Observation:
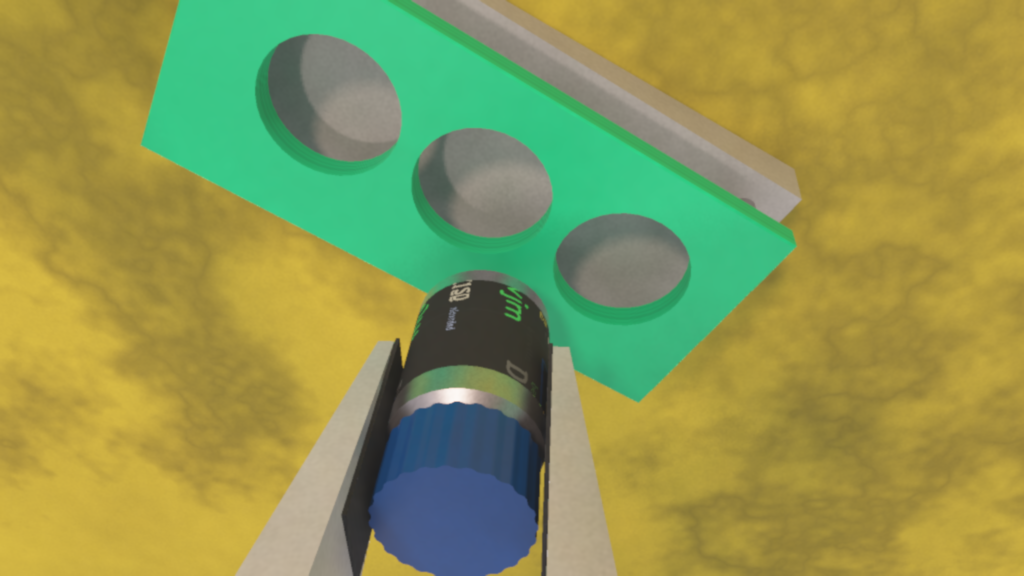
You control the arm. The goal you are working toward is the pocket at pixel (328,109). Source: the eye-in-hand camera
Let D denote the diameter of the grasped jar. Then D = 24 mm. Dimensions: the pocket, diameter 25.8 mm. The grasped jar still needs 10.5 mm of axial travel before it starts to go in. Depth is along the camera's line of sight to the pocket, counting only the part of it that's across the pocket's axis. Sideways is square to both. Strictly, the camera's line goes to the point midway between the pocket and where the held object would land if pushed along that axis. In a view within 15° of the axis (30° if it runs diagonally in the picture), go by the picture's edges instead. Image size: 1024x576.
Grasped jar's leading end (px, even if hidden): [485, 319]
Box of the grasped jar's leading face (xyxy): [431, 273, 538, 361]
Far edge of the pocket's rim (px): [308, 167]
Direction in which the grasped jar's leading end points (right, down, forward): [0.06, -0.56, 0.83]
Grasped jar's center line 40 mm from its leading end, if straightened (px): [440, 493]
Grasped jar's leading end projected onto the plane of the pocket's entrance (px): [493, 285]
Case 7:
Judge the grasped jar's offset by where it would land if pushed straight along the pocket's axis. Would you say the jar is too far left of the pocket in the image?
No
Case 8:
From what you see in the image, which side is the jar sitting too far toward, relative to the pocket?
The right
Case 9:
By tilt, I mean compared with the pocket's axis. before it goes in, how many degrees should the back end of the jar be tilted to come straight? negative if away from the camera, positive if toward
-5°
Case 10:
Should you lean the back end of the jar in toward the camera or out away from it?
away
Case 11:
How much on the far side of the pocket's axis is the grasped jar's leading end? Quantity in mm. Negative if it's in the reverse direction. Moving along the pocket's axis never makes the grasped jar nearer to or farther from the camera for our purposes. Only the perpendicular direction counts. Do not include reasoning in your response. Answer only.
19.7
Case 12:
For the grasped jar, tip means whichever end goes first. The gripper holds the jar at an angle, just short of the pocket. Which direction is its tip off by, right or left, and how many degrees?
Left, 2 degrees
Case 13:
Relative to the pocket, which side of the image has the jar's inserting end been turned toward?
Left
